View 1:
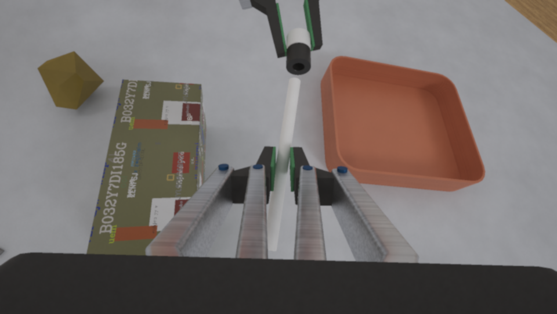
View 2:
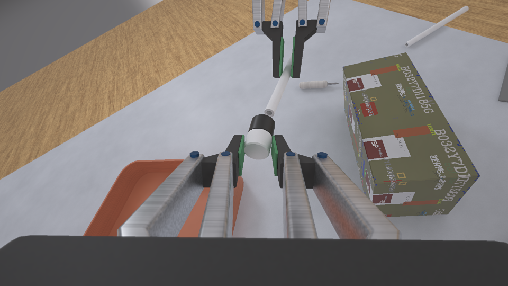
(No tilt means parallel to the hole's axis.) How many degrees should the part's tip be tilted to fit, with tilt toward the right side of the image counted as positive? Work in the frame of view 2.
7.3°

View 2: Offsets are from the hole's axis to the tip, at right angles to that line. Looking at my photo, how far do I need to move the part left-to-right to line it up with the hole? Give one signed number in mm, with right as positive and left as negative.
-2.4 mm
